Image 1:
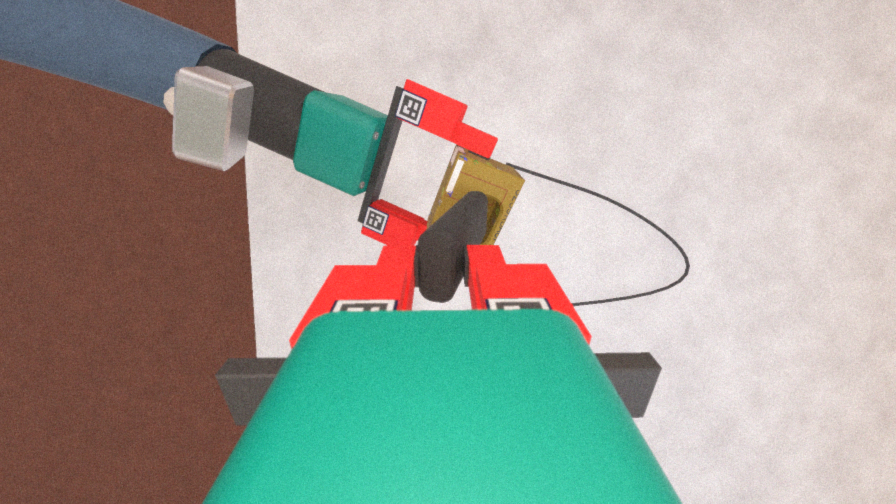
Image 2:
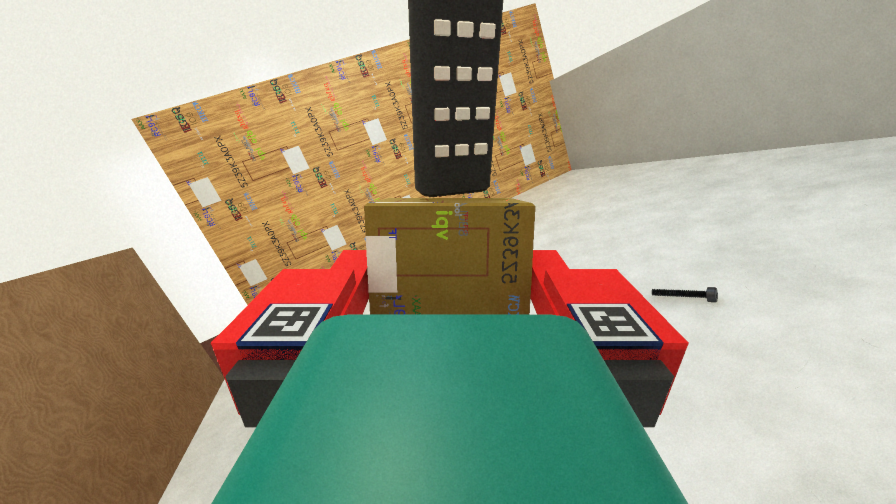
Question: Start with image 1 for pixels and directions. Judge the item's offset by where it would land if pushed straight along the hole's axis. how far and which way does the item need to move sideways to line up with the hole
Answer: 2 mm right
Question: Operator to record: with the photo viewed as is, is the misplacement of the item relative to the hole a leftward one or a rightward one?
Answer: Leftward
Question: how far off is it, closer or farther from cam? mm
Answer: closer, 7 mm
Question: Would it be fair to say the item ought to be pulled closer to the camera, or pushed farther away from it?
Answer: pushed
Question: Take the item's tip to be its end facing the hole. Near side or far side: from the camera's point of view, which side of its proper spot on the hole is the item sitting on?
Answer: Near side
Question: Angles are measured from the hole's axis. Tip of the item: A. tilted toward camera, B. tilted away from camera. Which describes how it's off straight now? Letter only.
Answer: B
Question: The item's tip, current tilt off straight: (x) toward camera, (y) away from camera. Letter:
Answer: y
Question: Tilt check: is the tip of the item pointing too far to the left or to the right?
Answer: right
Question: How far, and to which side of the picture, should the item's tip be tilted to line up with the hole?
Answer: 13° to the left
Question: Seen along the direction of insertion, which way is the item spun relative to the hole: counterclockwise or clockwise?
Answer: It's spun counterclockwise.
